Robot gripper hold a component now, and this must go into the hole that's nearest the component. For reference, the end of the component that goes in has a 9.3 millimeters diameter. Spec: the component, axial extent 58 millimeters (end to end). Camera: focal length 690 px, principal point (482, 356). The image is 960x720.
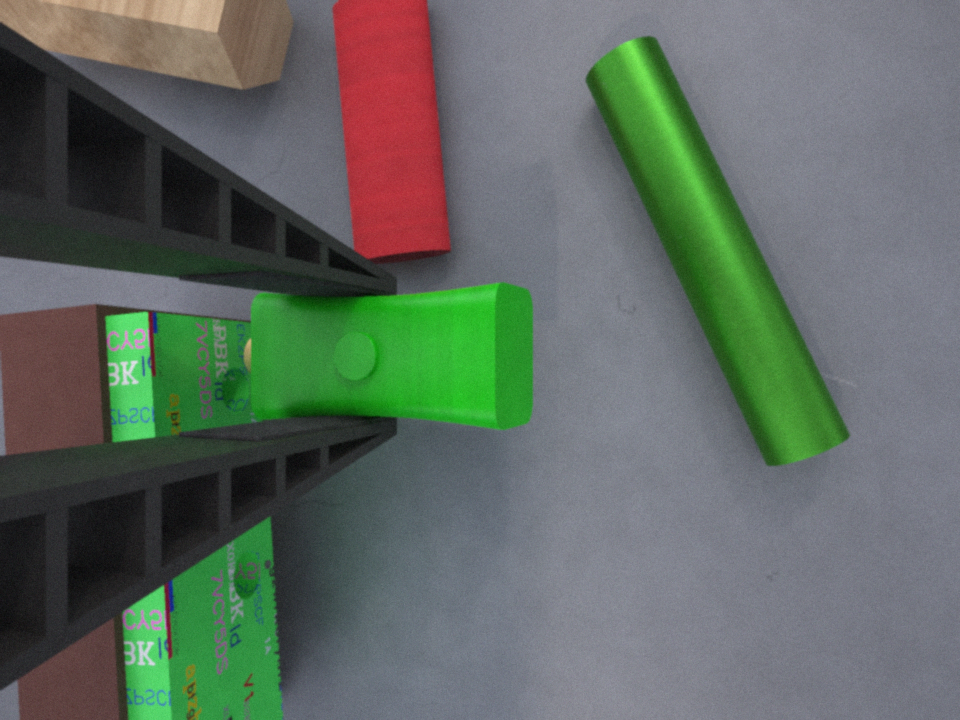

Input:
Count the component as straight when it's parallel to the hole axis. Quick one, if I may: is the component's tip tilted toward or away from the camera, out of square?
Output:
Away
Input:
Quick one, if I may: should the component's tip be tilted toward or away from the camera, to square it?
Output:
Toward
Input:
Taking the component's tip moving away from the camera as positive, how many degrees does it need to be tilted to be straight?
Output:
-9°
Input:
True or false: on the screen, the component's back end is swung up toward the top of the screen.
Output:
False
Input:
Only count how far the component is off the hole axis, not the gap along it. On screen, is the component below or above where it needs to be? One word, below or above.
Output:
above
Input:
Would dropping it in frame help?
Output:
Yes
